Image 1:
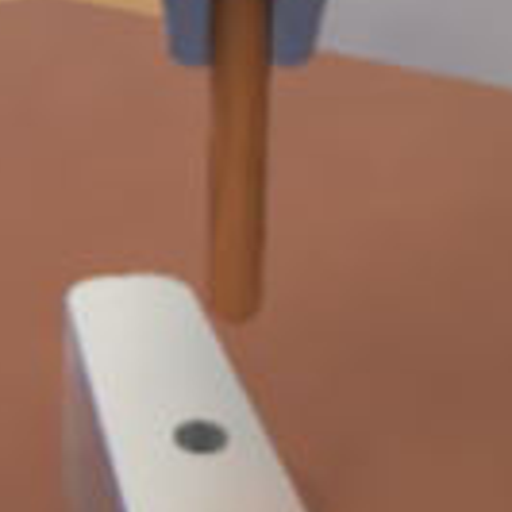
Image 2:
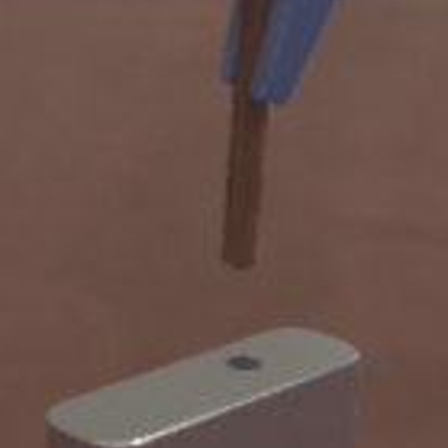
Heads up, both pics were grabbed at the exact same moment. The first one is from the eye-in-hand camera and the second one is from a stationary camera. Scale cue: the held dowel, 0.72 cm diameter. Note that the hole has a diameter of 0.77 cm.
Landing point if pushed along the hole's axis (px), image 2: (235, 357)
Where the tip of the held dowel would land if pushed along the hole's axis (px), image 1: (224, 439)
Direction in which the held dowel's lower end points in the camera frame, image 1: [0.01, 0.93, 0.38]
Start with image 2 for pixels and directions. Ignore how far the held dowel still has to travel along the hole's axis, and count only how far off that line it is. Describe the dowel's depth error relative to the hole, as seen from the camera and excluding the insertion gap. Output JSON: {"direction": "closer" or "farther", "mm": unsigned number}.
{"direction": "farther", "mm": 2.8}
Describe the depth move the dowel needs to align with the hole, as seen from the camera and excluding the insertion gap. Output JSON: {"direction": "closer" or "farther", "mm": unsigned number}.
{"direction": "closer", "mm": 2.8}
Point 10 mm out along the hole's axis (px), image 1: (205, 373)
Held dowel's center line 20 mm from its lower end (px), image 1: (237, 171)
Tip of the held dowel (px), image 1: (234, 314)
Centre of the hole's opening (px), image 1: (200, 437)
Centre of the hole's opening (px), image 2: (243, 363)
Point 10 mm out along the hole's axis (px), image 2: (245, 314)
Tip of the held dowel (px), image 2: (238, 264)
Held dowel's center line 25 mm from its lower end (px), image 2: (247, 142)
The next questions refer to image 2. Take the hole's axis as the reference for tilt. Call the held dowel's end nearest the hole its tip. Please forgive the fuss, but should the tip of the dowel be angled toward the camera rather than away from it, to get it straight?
Yes
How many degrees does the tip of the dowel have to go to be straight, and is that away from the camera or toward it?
1.9°, toward the camera
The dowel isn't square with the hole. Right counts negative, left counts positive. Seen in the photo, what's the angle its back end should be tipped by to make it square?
2.7°
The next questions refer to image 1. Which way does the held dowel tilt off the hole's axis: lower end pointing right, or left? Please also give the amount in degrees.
3.0° right
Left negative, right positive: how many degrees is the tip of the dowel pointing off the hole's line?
3.0°
